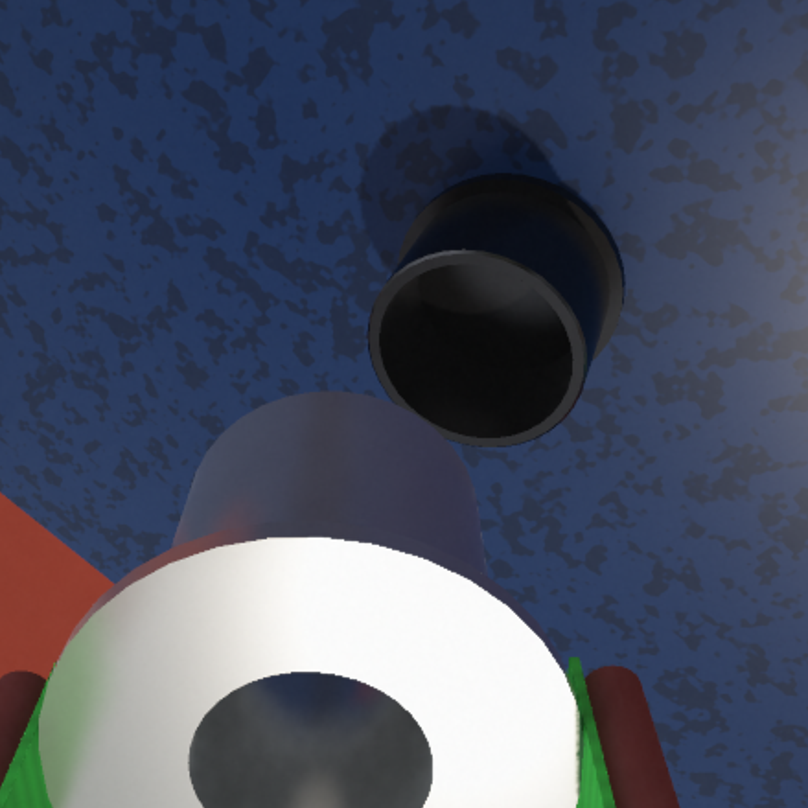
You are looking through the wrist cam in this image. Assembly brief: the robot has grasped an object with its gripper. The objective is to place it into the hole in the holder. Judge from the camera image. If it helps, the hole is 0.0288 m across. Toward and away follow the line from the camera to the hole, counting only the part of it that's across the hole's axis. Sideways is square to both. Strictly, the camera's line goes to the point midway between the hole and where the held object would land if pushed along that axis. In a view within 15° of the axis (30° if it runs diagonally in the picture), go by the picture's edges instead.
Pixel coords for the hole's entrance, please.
(473, 355)
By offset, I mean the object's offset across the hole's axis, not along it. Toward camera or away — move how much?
13.8 mm away from the camera.
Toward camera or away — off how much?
13.8 mm toward the camera.
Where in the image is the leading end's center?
(333, 523)
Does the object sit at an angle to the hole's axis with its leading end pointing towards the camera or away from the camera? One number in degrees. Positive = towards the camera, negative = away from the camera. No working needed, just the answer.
-15
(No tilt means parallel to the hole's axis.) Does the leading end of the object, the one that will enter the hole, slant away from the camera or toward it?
away
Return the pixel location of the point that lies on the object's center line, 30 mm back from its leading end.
(313, 742)
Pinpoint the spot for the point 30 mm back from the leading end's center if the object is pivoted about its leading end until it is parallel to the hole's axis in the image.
(194, 768)
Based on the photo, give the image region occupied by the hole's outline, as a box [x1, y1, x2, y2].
[379, 265, 572, 438]
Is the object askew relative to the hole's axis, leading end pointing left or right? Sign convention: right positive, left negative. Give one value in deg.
-13
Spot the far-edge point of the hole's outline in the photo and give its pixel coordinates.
(435, 424)
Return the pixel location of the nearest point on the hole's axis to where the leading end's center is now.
(334, 634)
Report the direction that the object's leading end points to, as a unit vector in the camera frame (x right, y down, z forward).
[0.01, -0.43, 0.90]
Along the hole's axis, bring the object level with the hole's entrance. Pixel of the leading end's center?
(480, 262)
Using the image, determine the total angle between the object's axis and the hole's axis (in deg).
19°
